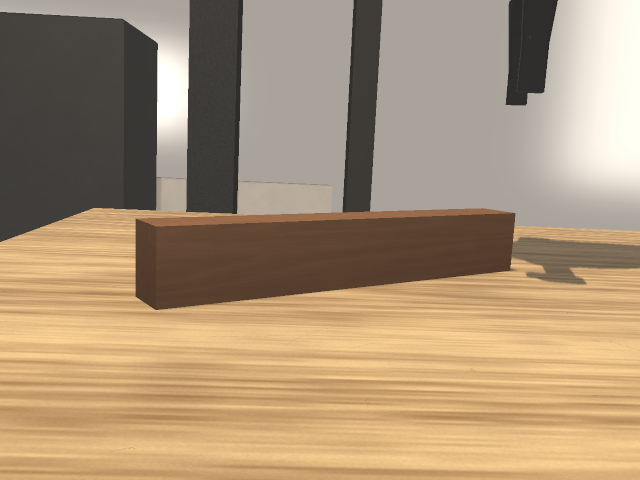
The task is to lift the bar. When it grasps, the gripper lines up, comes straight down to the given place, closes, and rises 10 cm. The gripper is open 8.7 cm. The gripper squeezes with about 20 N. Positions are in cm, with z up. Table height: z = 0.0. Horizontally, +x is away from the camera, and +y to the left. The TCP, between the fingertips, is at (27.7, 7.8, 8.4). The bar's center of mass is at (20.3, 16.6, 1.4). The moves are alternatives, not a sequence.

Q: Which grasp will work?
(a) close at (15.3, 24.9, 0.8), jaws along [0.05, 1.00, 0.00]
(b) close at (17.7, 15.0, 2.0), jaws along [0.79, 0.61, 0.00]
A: (b)
